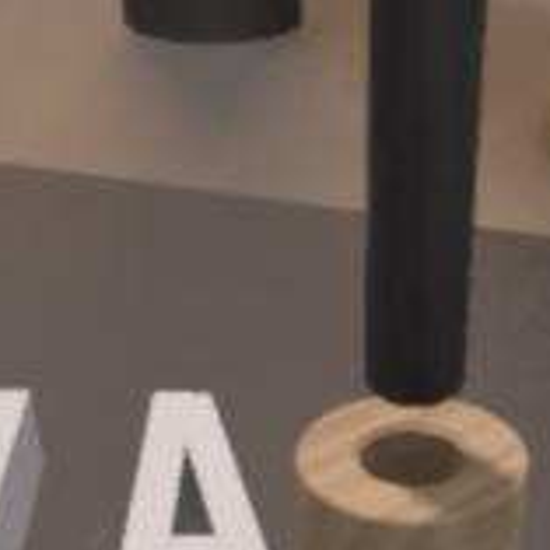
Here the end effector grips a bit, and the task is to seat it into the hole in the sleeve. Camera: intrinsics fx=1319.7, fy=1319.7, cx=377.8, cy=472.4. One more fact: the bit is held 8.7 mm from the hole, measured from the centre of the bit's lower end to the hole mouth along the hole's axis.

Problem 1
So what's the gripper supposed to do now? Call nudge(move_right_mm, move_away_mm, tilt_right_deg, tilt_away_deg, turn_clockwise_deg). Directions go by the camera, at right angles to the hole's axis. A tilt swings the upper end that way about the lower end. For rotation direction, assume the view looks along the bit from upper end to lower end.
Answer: nudge(0.0, 0.0, 0, 0, 0)
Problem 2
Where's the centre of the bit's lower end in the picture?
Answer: [414, 387]
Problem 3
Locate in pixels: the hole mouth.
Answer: [412, 452]
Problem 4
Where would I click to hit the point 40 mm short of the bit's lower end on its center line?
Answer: [427, 21]
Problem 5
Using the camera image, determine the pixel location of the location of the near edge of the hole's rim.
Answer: [411, 482]
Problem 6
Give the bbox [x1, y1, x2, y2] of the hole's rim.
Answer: [359, 425, 464, 482]
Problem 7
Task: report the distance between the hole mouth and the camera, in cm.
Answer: 15.2 cm
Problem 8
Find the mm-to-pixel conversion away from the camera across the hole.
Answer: 4.7
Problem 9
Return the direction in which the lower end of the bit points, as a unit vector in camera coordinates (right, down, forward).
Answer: [-0.02, 0.83, 0.56]
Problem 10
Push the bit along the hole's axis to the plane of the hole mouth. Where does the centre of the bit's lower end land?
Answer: [412, 452]
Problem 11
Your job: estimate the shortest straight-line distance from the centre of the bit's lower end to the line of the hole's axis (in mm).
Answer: 0.0 mm
